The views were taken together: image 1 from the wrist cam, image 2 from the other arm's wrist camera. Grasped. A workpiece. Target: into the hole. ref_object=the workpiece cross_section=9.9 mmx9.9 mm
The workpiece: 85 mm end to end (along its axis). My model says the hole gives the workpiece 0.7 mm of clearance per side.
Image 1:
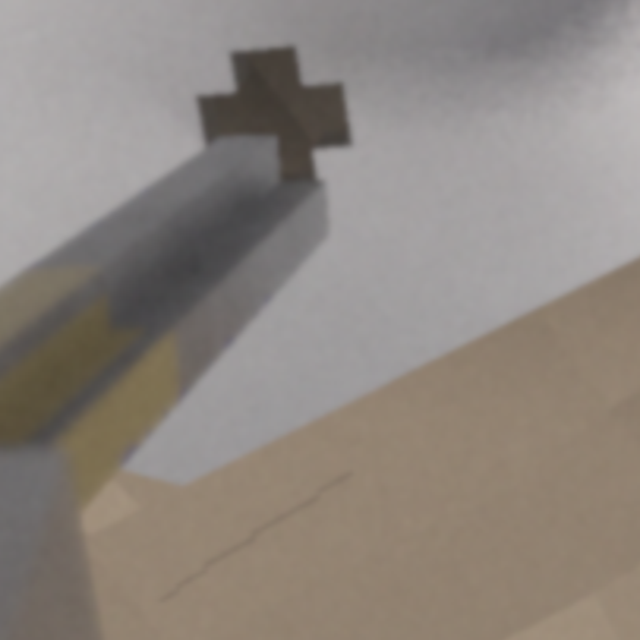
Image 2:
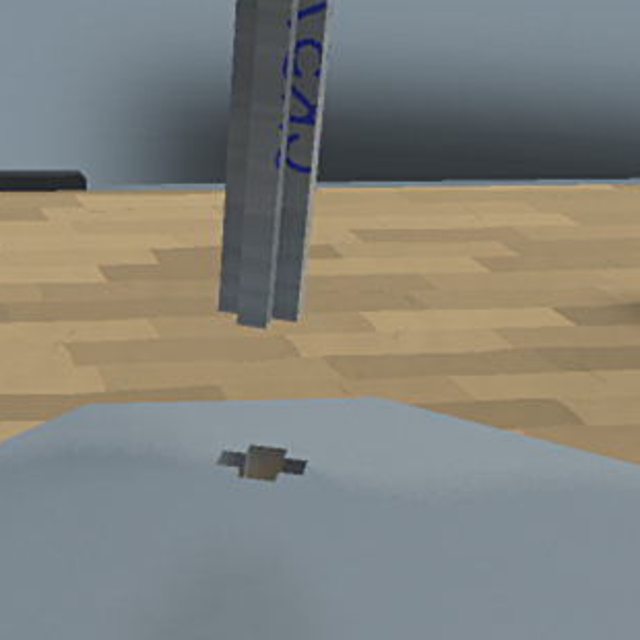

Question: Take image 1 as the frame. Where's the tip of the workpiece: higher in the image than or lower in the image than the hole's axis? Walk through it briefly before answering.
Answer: Tip at [254, 208], hole at [274, 121]
Gap along the axis ≈ 19.3 mm
Pushed straight in, it lands at [302, 130]
Its miss has a component of 9.7 px toward the bottom of the picture
Scale that way ≈ 12.81 px/mm
Offset = 9.7 / 12.81 = 0.8 mm
Answer: lower
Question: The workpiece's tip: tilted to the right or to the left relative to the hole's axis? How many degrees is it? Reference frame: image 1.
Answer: 1° right
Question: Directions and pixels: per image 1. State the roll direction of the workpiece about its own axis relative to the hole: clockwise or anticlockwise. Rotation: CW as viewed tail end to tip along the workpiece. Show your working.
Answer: Across its tip, its midline runs from [249, 136] to [260, 280]
Matched to the hole, that would run from [244, 136] to [265, 280]
So it's rolled about 4° clockwise
Answer: clockwise
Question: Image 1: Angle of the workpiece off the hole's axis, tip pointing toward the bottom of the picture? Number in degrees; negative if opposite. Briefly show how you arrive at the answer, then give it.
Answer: Tip at [254, 208]
30 mm back along its center line: [133, 315]
If it were straight, that would be at [149, 380]
The difference has a component of 63.2 px toward the top of the picture
At about 17.47 px/mm, that's 63.2 / 17.47 = 3.6 mm
Its tail end leans asin(3.6 / 30) = 7° that way, so its tip points toward the bottom of the picture
Answer: 7
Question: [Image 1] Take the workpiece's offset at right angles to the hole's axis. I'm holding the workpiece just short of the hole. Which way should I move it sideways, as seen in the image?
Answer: Left.
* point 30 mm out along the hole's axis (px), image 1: [188, 250]
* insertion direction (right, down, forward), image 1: [-0.01, -0.37, 0.93]
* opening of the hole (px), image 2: [262, 462]
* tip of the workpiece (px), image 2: [260, 310]
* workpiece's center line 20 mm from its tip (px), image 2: [273, 144]
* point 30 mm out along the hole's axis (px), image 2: [283, 225]
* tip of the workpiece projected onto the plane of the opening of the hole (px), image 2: [248, 458]
